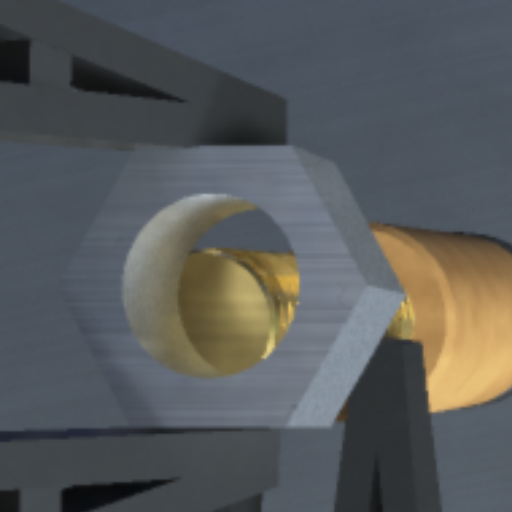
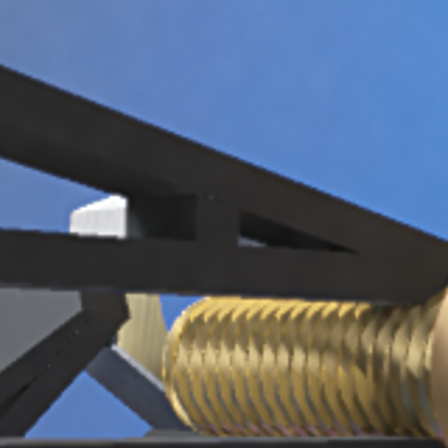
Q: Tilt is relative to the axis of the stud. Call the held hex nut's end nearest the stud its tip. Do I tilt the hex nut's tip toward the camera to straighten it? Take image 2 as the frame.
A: No.
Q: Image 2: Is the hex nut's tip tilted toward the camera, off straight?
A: Yes.
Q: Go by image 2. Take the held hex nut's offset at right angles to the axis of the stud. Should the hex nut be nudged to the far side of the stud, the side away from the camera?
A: No
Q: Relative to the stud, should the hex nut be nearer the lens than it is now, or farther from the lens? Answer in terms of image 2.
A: Nearer
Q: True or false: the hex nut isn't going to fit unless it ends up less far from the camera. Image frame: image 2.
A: True
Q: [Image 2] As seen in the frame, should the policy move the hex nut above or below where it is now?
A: Below
